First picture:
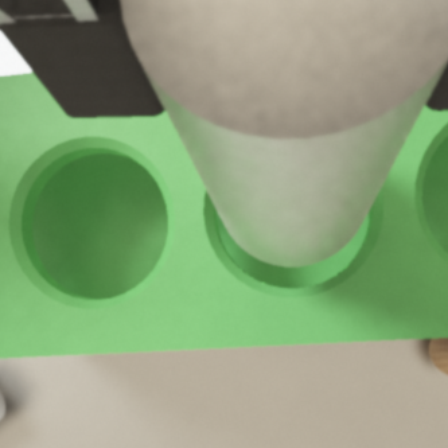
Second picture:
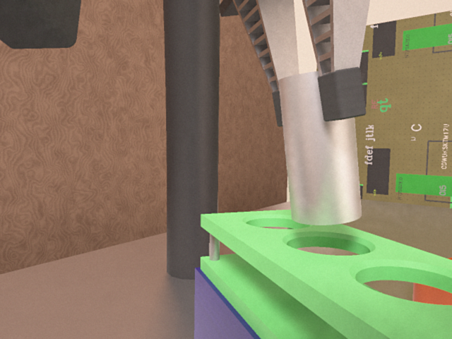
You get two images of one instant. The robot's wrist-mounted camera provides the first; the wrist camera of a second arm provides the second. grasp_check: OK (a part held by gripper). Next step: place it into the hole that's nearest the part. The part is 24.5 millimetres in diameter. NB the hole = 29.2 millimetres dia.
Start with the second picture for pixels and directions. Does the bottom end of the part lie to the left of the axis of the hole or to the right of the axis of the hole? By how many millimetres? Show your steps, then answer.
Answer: Lower end at x=325, y=215, hole at x=327, y=242
Gap along the axis ≈ 9.7 mm
Pushed straight in, it lands at x=324, y=242
Its miss has a component of 2.6 px left
Scale that way ≈ 2.86 px/mm
Offset = 2.6 / 2.86 = 0.9 mm
=> left, 0.9 mm
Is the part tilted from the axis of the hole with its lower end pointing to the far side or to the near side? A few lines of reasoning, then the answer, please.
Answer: If it were straight, the part would be seen about 79° from end-on
It's seen about 75° from end-on
Its rear end leans 79 - 75 = 4° to the near side, so its lower end points to the far side
=> far side
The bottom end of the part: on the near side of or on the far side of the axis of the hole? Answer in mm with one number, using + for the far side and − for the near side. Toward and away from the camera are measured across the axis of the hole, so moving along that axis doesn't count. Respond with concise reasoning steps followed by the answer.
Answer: Lower end at x=325, y=215, hole at x=327, y=242
Gap along the axis ≈ 9.7 mm
Pushed straight in, it lands at x=324, y=242
Its miss has a component of 0.3 px to the near side
Scale that way ≈ 0.7 px/mm
Offset = 0.3 / 0.7 = 0.4 mm
=> -0.4
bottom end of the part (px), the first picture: x=292, y=192
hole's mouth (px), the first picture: x=291, y=207
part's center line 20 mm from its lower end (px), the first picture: x=292, y=143
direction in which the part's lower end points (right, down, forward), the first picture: [0.10, 0.12, 0.99]
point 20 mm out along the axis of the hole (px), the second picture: x=329, y=187
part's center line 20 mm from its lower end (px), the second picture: x=321, y=160
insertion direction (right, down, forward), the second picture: [-0.02, 1.00, 0.07]
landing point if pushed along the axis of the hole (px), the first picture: x=292, y=202
